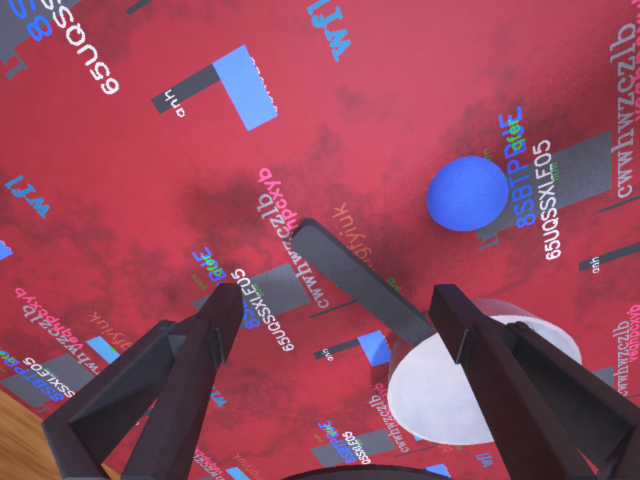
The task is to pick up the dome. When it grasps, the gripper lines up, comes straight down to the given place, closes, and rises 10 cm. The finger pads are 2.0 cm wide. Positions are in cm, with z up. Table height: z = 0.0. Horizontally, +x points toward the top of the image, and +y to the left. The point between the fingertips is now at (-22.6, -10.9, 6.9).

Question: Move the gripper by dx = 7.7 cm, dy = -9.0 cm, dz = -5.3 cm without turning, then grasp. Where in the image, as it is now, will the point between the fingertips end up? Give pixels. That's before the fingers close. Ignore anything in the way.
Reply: (484, 140)

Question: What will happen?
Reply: The fingers miss it, and close on air.
